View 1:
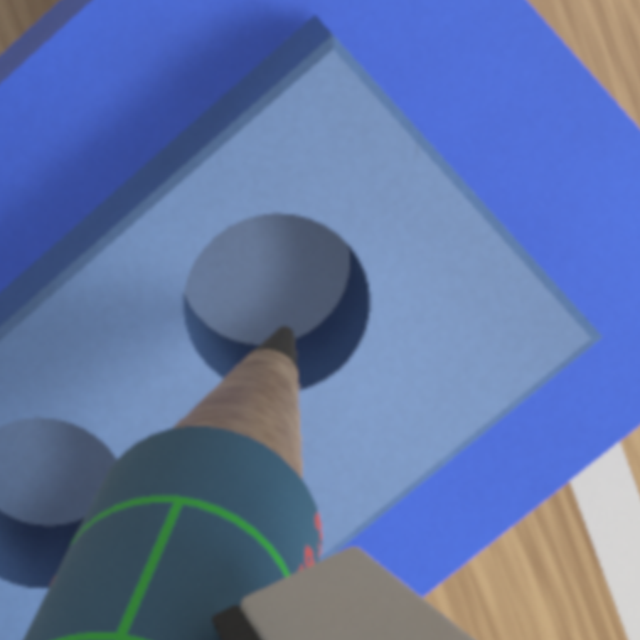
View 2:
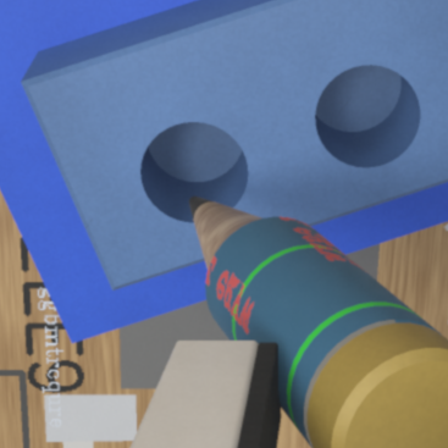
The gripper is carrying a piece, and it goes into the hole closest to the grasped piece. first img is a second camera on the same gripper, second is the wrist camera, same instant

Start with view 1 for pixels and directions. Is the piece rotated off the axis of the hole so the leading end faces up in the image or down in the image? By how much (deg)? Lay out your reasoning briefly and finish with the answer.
Leading end at (285, 334)
50 mm back along its center line: (188, 576)
If it were straight, that would be at (329, 481)
The difference has a component of 107.1 px down in the image
At about 12.25 px/mm, that's 107.1 / 12.25 = 8.7 mm
Its rear end leans asin(8.7 / 50) = 10° that way, so its leading end points up in the image
Answer: 10° up

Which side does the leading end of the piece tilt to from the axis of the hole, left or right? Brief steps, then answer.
Leading end at (285, 334)
50 mm back along its center line: (188, 576)
If it were straight, that would be at (329, 481)
The difference has a component of 135.2 px left
At about 13.01 px/mm, that's 135.2 / 13.01 = 10.4 mm
Its rear end leans asin(10.4 / 50) = 12° that way, so its leading end points right
Answer: right

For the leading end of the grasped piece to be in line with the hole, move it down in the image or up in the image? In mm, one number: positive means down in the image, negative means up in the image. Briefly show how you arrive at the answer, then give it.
Leading end at (285, 334), hole at (276, 304)
Gap along the axis ≈ 14.3 mm
Pushed straight in, it lands at (275, 303)
Its miss has a component of 0.6 px up in the image
Scale that way ≈ 9.42 px/mm
Offset = 0.6 / 9.42 = 0.1 mm
Answer: +0.1
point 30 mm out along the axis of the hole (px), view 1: (297, 374)
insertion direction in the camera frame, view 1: [0.11, -0.23, 0.97]
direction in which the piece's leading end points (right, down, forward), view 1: [0.32, -0.39, 0.87]
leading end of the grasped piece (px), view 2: (194, 201)
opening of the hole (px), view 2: (194, 173)
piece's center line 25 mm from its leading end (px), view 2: (236, 245)
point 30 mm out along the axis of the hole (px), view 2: (193, 235)
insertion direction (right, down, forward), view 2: [-0.14, -0.40, 0.91]
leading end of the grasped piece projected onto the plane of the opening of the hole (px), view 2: (194, 173)

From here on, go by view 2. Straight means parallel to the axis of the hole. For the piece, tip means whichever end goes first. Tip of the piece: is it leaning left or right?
Left.

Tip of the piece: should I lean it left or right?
Right.
